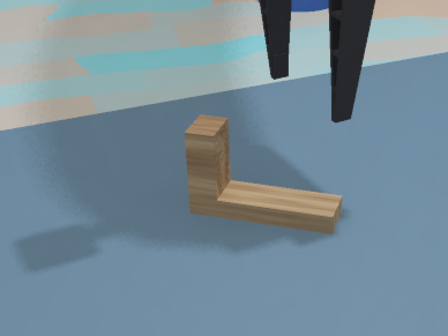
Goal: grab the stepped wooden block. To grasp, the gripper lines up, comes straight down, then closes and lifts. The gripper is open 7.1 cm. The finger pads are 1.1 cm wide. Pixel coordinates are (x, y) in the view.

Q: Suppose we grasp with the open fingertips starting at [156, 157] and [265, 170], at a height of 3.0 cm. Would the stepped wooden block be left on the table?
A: No.
